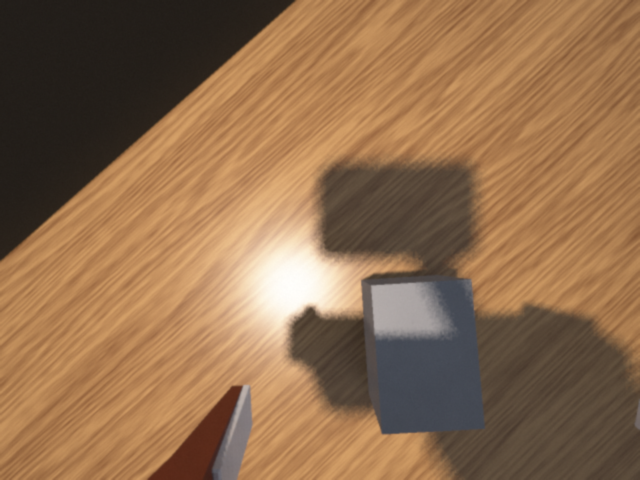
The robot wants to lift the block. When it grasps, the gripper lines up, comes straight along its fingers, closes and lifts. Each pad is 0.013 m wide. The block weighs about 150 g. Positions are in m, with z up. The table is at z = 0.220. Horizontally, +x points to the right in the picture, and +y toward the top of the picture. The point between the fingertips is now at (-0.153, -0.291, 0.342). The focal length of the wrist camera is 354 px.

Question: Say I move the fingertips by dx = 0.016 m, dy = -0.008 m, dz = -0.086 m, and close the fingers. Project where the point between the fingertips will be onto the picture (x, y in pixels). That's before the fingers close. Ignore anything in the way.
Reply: (419, 353)

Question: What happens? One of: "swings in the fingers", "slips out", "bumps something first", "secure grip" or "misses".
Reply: secure grip

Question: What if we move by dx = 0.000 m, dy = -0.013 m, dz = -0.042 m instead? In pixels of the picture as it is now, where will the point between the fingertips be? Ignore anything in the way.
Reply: (408, 394)

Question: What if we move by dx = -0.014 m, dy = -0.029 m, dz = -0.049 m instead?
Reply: (369, 429)

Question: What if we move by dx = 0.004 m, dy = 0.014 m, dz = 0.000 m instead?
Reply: (457, 351)

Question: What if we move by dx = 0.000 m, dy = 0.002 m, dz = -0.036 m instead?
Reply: (411, 359)
